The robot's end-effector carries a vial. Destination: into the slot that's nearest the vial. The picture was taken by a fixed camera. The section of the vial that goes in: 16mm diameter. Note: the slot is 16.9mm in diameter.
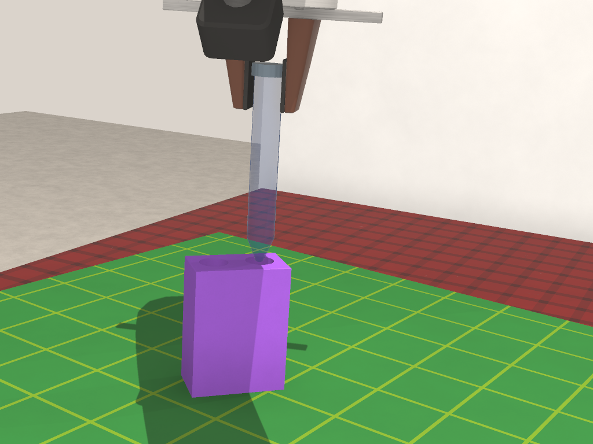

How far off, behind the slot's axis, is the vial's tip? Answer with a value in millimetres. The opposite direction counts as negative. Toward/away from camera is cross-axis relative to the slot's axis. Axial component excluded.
-1.3

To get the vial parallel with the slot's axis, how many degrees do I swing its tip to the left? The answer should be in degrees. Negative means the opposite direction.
0

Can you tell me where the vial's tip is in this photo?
(259, 260)

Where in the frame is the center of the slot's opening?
(259, 260)

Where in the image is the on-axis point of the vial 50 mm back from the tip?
(263, 177)

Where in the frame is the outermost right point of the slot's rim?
(274, 261)

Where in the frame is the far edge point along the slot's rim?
(259, 256)

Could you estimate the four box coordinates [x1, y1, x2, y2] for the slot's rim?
[245, 256, 273, 264]

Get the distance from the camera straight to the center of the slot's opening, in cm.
51.0 cm

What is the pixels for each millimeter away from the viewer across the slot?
0.5

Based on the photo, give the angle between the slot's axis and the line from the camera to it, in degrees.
73 degrees

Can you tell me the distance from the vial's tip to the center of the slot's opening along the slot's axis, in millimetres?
0.2 mm

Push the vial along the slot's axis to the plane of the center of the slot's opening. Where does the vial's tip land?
(259, 261)

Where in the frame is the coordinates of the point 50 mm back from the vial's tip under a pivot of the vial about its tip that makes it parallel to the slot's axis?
(263, 177)
